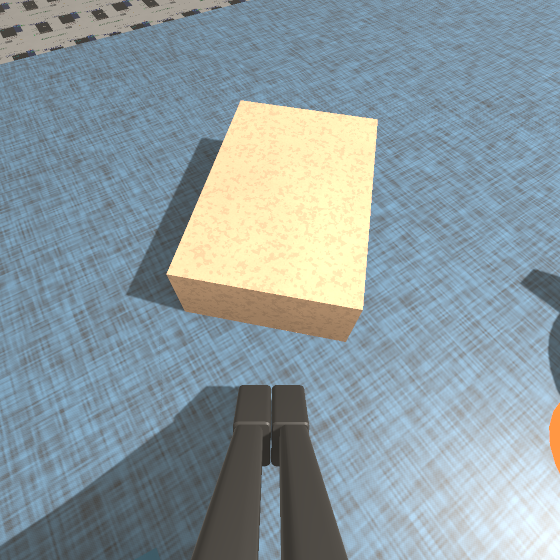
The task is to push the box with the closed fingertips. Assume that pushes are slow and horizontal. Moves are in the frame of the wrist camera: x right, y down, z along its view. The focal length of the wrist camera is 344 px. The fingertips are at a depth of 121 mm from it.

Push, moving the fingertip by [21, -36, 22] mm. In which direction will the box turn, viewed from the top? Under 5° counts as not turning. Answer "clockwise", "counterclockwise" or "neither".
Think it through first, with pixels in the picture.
The push goes from [271, 404] to [322, 298].
In the picture, it goes mostly up.
The center of mass is at [287, 208]. Projected to the push's height, it's at [287, 214].
The push's line passes right of the center of mass.
Pushing up, right of the center of mass, turns it counterclockwise.
Answer: counterclockwise
